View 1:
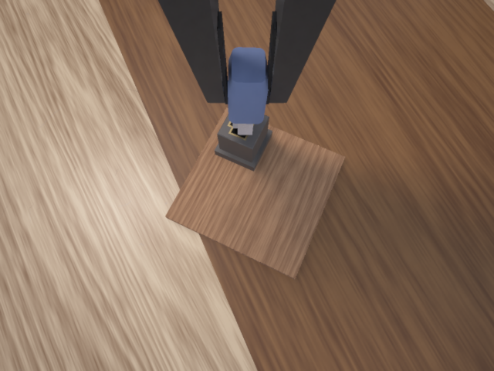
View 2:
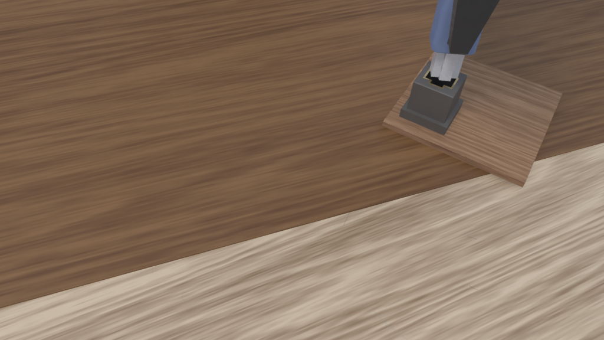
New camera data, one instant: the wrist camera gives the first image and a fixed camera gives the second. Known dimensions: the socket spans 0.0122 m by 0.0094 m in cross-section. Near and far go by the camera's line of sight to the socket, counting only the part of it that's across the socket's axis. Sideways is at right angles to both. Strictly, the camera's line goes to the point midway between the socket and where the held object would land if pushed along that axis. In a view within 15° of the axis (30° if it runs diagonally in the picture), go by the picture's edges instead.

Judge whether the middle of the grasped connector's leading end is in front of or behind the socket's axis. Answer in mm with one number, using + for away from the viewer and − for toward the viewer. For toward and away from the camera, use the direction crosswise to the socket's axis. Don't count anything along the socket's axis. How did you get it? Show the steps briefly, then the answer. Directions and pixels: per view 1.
View 1: lower end at (244, 123), socket at (243, 124)
View 2: lower end at (443, 73), socket at (440, 78)
Let g be the gap along the axis, d the offset away from view 1's camera, and s the offset to the right in view 1
s ≈ 0.7 mm
In view 1 it looks 0.5 mm out along the axis: 0.49 g + 0.87 d = 0.5
In view 2 it looks 2.3 mm out along the axis: 0.79 g - 0.17 d + 0.59 s = 2.3
Solving: g = 2.2 mm, d = -0.7 mm
Final answer: -0.7
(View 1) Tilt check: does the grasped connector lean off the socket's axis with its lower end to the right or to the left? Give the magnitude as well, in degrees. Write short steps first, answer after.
Lower end at (244, 123)
30 mm back along its center line: (247, 82)
If it were straight, that would be at (244, 83)
The difference has a component of 3.1 px to the right
At about 2.67 px/mm, that's 3.1 / 2.67 = 1.2 mm
Its top leans asin(1.2 / 30) = 2° that way, so its lower end points to the left
Final answer: Left, 2°
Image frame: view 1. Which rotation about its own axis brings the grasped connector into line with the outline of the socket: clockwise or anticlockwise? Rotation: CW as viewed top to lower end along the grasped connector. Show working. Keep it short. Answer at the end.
Across its lower end, its midline runs from (235, 123) to (254, 123)
Matched to the socket, that would run from (236, 120) to (253, 127)
So it's rolled about 25° anticlockwise
Final answer: Clockwise
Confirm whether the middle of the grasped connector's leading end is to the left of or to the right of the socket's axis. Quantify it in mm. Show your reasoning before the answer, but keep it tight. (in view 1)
Lower end at (244, 123), socket at (243, 124)
Gap along the axis ≈ 2.2 mm
Pushed straight in, it lands at (244, 126)
Its miss has a component of 1.5 px to the right
Scale that way ≈ 2.15 px/mm
Offset = 1.5 / 2.15 = 0.7 mm
Final answer: Right, 0.7 mm
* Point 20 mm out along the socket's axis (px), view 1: (242, 100)
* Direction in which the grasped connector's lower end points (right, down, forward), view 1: [-0.04, 0.34, 0.94]
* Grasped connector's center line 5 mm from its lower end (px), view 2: (446, 64)
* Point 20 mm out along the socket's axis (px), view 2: (452, 40)
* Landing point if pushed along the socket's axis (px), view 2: (442, 77)
